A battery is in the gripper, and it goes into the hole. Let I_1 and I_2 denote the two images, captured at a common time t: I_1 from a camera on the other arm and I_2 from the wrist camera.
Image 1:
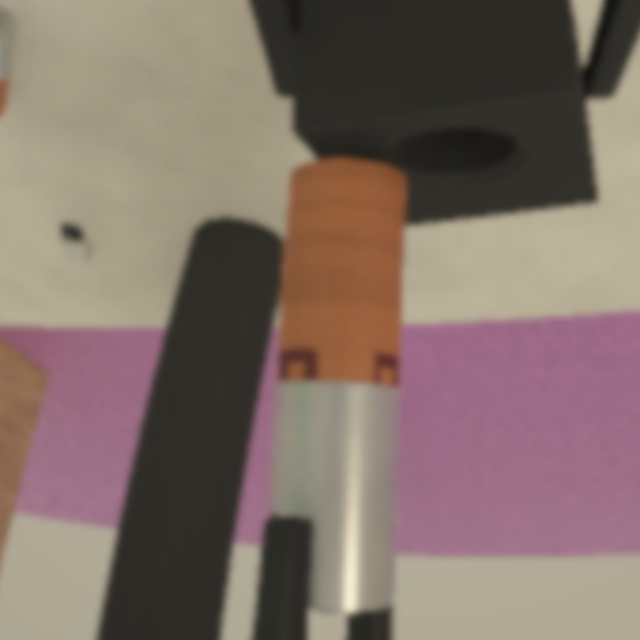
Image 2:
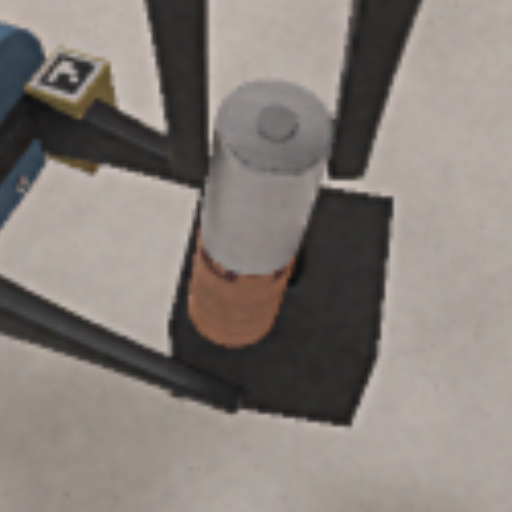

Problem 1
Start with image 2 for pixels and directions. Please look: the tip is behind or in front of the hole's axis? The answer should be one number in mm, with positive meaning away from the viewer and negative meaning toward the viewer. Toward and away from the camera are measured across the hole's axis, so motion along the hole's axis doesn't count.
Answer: -16
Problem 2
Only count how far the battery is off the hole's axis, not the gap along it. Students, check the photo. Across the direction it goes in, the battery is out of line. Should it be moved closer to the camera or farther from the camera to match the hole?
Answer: Farther
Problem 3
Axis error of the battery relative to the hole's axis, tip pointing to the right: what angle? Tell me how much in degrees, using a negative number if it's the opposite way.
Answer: -4
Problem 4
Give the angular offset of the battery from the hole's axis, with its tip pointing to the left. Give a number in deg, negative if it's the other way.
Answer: 4
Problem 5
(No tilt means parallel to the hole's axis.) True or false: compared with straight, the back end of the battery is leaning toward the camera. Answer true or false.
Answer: true
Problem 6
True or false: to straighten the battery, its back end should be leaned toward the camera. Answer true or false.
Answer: false
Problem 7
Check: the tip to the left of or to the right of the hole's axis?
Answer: Left
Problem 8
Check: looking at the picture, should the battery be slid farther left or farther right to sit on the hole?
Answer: Farther right
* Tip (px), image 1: [348, 176]
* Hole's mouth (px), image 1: [455, 160]
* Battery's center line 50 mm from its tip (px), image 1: [333, 502]
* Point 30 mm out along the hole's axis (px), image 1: [463, 347]
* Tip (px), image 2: [232, 306]
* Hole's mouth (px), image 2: [264, 251]
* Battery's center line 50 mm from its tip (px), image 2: [263, 178]
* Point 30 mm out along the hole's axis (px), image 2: [275, 168]
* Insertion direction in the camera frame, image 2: [-0.05, 0.59, 0.80]
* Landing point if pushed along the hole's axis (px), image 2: [231, 312]
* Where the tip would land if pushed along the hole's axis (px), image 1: [348, 162]
